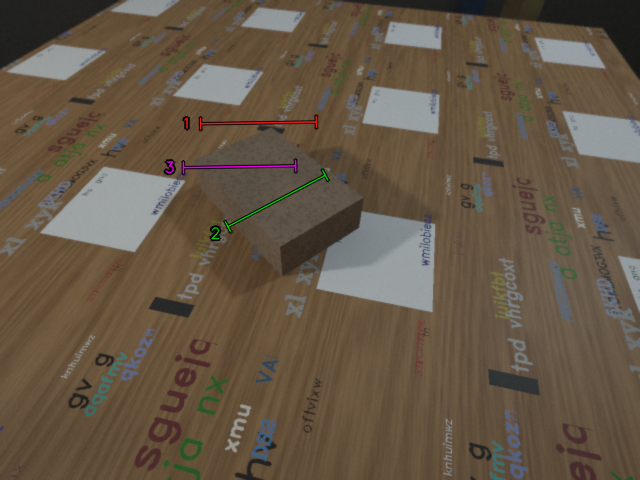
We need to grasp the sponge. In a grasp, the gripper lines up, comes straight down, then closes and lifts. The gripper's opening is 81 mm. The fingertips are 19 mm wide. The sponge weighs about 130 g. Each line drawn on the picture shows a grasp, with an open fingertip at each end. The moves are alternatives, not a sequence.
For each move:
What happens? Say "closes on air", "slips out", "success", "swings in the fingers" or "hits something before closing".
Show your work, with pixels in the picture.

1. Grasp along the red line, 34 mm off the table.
Open fingertips: (200, 123) and (316, 121)
Way in: clear.
Between the pads: nothing. They close 7 mm short of it.
Answer: closes on air

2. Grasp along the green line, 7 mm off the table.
Open fingertips: (227, 226) and (325, 175)
Way in: clear.
The fingers overlap it by 20 mm from their tips.
Width at the pads: 62 mm
Once gripped, the pads press on it head-on.
Weight: about 130 g
Center of mass: (276, 193), 1 mm horizontally from the middle of where it's gripped
The pads can hold that.
Answer: success
